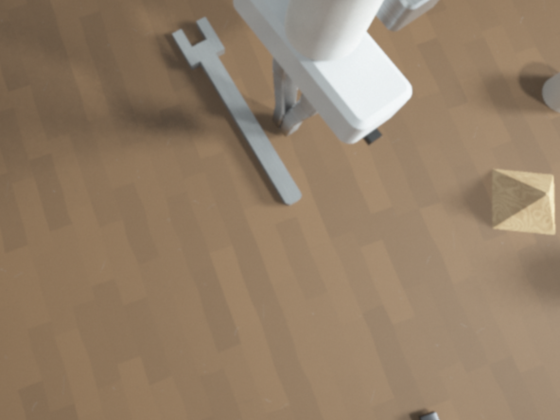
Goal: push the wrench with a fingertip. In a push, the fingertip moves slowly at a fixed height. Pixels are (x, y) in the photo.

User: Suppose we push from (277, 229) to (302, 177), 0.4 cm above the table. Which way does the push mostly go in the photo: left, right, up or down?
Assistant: up

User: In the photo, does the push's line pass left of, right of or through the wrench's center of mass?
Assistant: Right of it

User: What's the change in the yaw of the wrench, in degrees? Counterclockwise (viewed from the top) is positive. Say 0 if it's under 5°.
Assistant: 14
